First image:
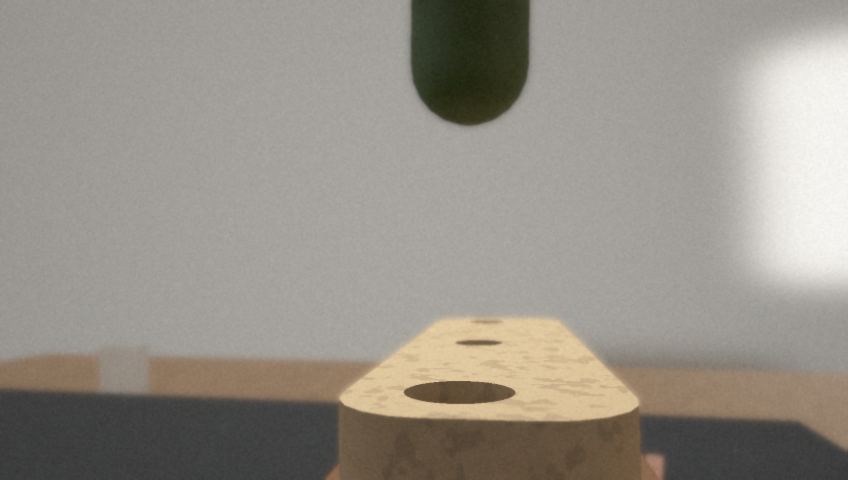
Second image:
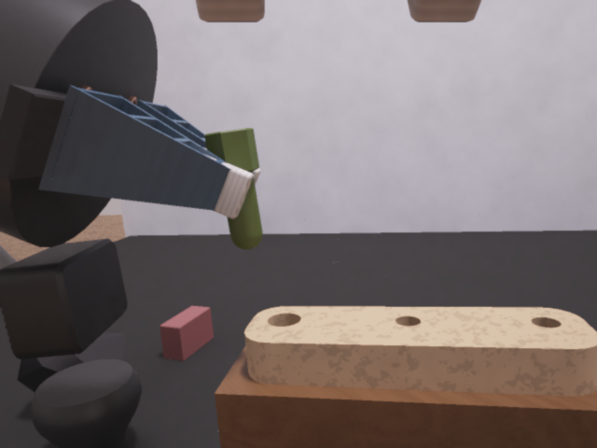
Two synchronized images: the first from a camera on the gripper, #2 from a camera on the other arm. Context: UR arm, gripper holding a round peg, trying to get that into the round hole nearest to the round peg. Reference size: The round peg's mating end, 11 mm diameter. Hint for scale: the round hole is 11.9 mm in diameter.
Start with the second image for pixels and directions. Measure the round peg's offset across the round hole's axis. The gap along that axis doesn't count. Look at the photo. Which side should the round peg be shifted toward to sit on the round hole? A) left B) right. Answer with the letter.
B

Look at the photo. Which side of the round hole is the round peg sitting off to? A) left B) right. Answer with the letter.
A

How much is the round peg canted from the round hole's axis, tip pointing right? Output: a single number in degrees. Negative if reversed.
4

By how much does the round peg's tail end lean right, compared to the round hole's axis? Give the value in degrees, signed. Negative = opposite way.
-4
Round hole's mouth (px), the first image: [459, 391]
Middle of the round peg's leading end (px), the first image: [469, 124]
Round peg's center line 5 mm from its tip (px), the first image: [469, 69]
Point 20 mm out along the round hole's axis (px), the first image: [456, 205]
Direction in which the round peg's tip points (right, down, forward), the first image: [-0.01, 1.00, 0.02]
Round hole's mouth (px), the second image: [284, 319]
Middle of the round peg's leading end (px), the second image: [249, 248]
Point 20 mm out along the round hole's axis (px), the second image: [279, 264]
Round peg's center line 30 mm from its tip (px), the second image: [234, 160]
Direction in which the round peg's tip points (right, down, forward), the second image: [0.14, 0.97, 0.20]
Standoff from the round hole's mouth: 26 mm
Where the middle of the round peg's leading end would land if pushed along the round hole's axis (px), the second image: [255, 321]
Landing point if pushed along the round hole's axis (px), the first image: [473, 414]

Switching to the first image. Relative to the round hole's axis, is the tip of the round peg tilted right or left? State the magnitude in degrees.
Left, 1 degree
